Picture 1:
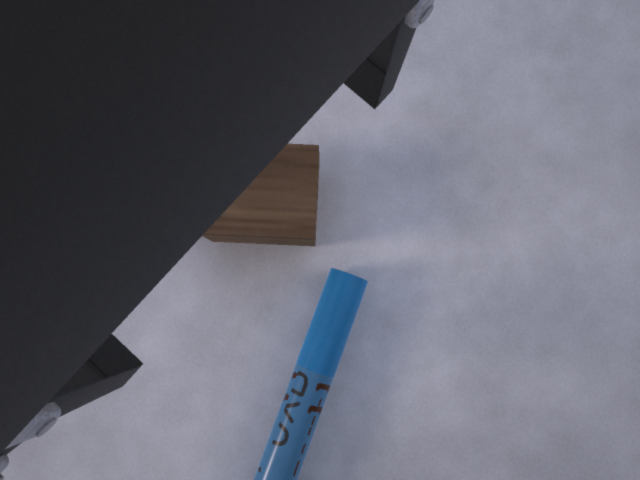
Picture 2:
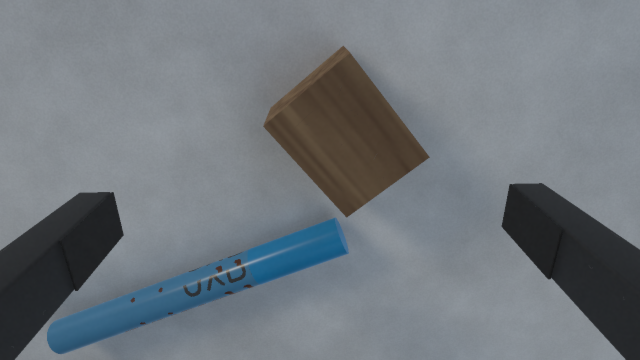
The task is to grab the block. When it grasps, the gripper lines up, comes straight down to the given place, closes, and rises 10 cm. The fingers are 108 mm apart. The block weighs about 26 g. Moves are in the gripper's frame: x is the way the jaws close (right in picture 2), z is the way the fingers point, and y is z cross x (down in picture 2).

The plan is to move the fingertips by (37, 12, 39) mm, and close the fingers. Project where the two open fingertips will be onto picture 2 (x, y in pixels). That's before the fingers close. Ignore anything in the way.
(269, 192) and (550, 186)

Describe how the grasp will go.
It slips out as the fingers close.
